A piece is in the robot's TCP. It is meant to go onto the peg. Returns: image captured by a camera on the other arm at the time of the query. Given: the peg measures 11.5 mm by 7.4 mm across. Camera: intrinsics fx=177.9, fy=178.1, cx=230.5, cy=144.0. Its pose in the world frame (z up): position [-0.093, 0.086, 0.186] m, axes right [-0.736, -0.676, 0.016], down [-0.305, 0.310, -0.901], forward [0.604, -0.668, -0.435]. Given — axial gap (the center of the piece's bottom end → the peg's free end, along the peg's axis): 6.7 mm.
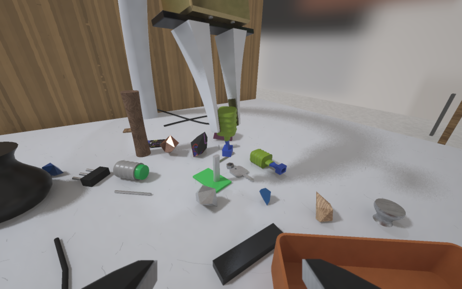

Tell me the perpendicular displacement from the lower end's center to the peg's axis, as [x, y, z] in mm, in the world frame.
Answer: [16.0, 8.8, 0.0]
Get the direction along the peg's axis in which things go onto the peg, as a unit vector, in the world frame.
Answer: [0.00, 0.00, -1.00]
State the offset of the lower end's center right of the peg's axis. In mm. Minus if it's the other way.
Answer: +17.5
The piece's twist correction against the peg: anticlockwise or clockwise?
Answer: The twist correction is clockwise.
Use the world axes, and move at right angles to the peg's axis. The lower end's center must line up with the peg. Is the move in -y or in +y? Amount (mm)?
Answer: +y, 8.8 mm
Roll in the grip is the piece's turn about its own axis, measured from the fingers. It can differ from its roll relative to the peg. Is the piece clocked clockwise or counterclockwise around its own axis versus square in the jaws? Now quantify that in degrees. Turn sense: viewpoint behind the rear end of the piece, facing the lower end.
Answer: Can't tell exactly from this view: probably between 1° counterclockwise and 42° counterclockwise. A closer look or another angle would help.
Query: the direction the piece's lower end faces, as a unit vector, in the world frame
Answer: [0.05, -0.09, -0.99]
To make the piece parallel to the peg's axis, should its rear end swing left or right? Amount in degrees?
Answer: Right, 2°
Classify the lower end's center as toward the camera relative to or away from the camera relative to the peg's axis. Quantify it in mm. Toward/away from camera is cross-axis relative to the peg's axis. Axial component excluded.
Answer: Unclear from this view: somewhere between 16.0 mm toward and 3.0 mm toward. A closer look or another angle would help.
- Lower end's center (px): (227, 153)
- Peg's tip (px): (216, 155)
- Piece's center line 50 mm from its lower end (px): (226, 123)
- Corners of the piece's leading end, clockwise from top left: (224, 150), (233, 150), (230, 157), (222, 156)
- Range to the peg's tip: 27.6 cm
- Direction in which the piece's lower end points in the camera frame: [0.01, 0.85, 0.52]
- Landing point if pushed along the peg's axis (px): (227, 157)
